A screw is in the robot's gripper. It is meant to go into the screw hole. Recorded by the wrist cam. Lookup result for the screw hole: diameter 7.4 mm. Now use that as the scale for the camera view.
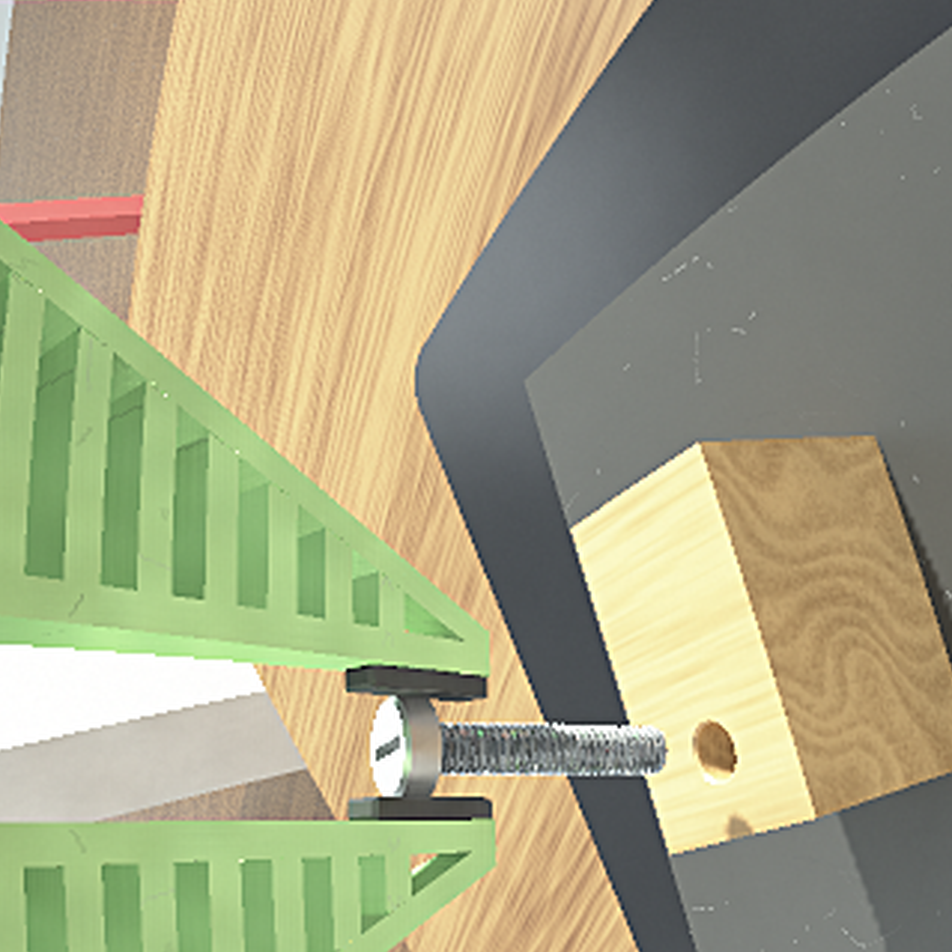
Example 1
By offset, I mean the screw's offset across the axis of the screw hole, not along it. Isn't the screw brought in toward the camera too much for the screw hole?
No

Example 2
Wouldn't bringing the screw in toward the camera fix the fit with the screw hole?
Yes

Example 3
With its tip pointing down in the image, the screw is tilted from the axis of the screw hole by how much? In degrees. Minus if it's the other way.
+13

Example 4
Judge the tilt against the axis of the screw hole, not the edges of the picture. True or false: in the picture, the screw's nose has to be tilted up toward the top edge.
True

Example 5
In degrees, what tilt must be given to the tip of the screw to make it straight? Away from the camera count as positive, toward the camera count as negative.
+3°

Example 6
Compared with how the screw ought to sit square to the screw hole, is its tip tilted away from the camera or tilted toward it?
Toward it
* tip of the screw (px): (655, 750)
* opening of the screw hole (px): (713, 752)
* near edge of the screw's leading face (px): (668, 746)
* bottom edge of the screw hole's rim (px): (721, 781)
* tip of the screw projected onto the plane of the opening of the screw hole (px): (703, 738)
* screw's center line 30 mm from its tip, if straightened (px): (440, 807)
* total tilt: 13°
